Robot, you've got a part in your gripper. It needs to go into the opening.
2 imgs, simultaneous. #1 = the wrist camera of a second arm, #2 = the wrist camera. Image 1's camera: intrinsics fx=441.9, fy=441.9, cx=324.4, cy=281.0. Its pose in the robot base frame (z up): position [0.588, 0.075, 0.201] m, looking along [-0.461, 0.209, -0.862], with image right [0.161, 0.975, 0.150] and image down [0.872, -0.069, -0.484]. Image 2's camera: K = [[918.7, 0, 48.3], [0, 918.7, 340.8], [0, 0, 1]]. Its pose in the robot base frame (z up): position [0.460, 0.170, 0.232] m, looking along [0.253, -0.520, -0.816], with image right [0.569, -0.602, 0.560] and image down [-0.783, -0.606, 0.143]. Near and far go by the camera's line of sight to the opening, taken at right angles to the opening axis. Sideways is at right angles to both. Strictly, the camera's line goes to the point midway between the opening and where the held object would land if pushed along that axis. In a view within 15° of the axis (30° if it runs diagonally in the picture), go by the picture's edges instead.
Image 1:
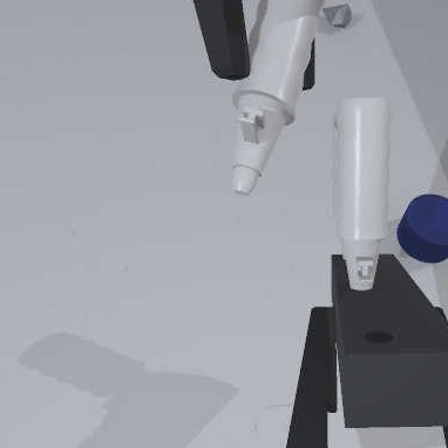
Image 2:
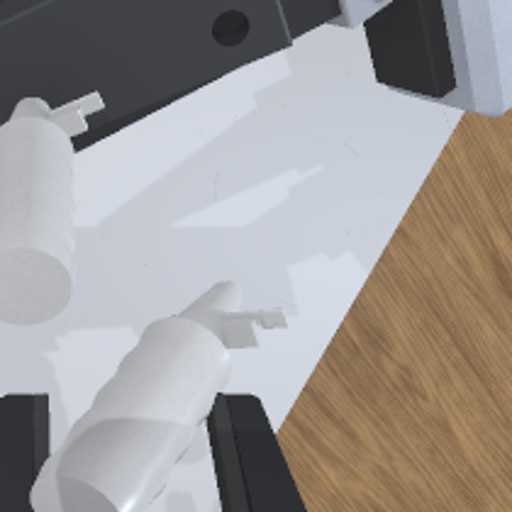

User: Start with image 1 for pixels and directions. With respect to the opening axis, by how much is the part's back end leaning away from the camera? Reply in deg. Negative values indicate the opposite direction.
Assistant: 24

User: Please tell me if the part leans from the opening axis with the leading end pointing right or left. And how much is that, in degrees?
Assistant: Left, 14°

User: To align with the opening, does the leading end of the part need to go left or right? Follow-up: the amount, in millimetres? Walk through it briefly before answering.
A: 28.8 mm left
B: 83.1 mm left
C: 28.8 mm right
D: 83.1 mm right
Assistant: Leading end at (241,193), opening at (378,336)
Gap along the axis ≈ 29.0 mm
Pushed straight in, it lands at (248,316)
Its miss has a component of 128.4 px left
Scale that way ≈ 4.46 px/mm
Offset = 128.4 / 4.46 = 28.8 mm
=> C

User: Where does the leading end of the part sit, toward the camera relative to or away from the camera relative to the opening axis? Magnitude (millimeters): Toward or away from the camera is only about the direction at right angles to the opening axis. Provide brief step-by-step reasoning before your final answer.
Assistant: Image 1: leading end at (241,193), opening at (378,336)
Image 2: leading end at (230,289), opening at (230,28)
Let g be the gap along the axis, d the offset away from image 1's camera, and s the offset to the right in image 1
s ≈ -28.8 mm
In image 1 it looks 30.3 mm out along the axis: 0.92 g + 0.39 d + 0.06 s = 30.3
In image 2 it looks -13.1 mm across the axis (right is positive): -1.0 d - 0.04 s = -13.1
Solving: g = 28.8 mm, d = 14.3 mm
=> Away, 14.3 mm
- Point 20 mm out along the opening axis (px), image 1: (380,243)
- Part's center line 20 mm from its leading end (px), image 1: (263,111)
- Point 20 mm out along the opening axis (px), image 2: (248,82)
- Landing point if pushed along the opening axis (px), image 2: (210,194)

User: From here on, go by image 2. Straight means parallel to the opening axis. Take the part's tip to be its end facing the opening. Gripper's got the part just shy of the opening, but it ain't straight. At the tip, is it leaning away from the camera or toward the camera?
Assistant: Away
